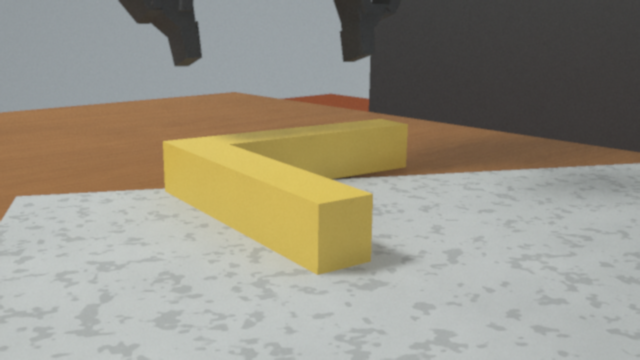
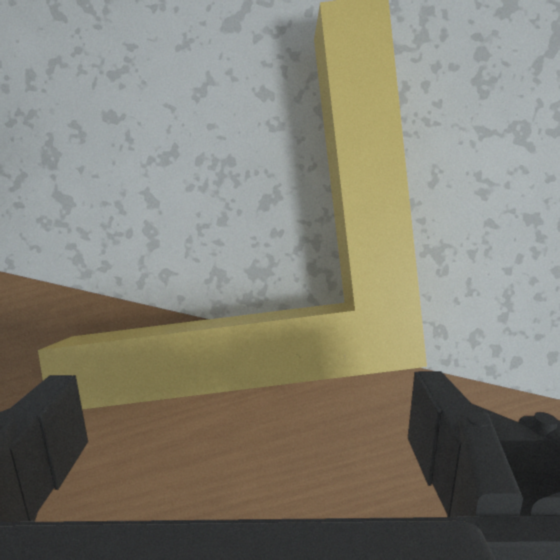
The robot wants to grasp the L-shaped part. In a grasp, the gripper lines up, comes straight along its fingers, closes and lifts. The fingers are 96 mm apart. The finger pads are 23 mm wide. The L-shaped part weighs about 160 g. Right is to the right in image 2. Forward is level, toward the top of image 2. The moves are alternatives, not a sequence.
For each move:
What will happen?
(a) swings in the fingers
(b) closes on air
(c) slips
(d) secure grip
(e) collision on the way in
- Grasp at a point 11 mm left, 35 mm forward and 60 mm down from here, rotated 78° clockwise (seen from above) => d
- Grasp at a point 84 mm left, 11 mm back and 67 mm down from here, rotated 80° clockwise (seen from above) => e
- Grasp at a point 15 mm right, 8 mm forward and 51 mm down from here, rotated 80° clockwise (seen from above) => d
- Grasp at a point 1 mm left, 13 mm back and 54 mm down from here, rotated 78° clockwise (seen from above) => d
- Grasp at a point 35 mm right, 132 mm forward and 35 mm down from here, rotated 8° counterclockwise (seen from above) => b
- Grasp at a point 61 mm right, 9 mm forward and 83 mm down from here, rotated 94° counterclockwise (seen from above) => e
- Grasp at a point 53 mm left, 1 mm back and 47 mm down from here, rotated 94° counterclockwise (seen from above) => d
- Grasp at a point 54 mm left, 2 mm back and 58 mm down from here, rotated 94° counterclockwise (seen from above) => d
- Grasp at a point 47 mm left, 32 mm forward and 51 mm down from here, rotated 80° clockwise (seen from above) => d
